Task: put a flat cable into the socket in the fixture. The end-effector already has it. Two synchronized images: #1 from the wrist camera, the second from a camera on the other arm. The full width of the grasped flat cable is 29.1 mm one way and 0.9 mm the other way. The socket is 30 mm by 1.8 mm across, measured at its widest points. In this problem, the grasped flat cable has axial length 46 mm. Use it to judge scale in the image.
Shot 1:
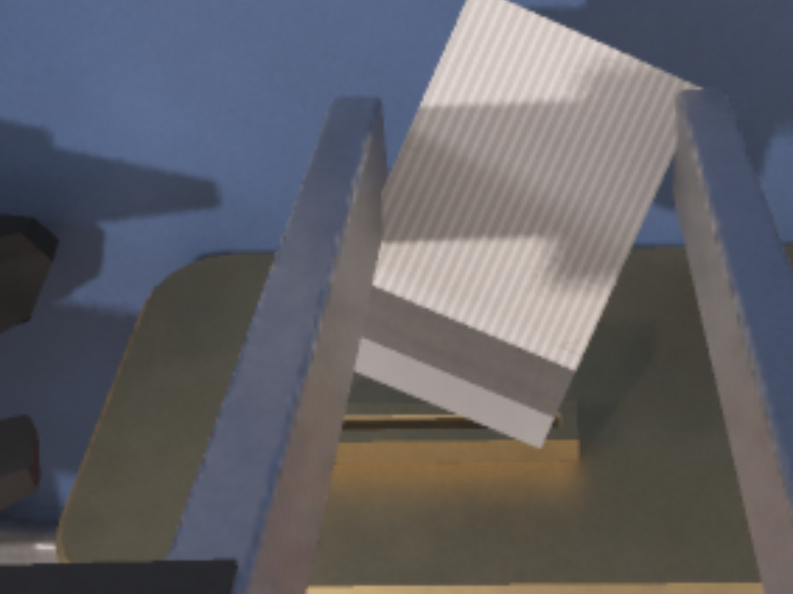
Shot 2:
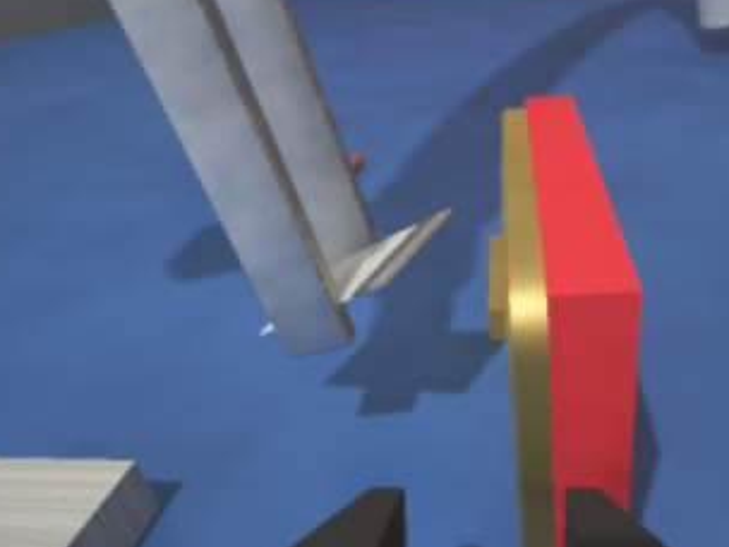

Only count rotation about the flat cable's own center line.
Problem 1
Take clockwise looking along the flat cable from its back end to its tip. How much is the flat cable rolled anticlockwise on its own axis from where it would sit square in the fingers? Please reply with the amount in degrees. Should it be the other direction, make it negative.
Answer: 5
